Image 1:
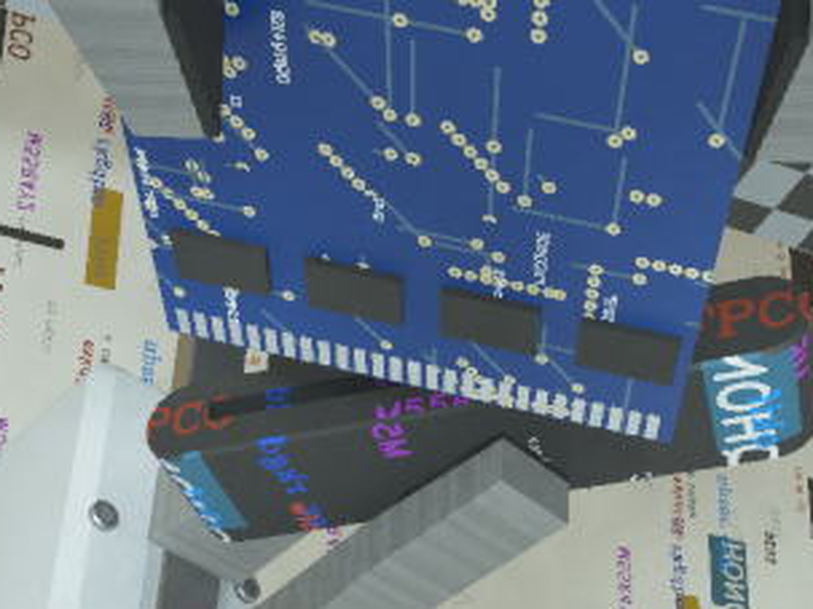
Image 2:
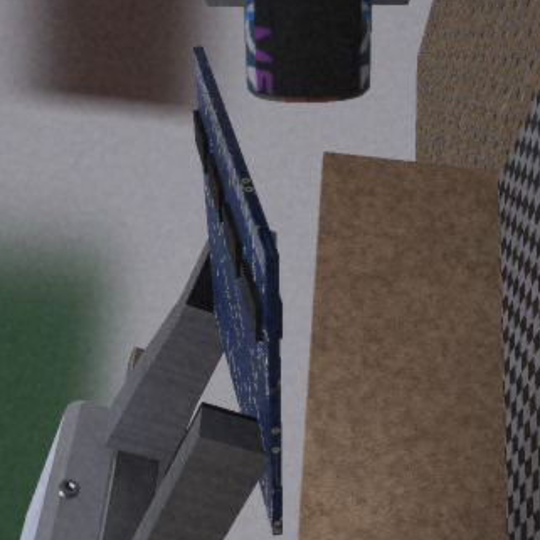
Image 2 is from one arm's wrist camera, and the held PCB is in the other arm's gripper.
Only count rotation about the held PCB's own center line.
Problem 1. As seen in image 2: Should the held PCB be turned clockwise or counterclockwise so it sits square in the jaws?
Clockwise
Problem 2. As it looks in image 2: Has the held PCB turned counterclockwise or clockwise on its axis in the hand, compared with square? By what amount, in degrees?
13° counterclockwise
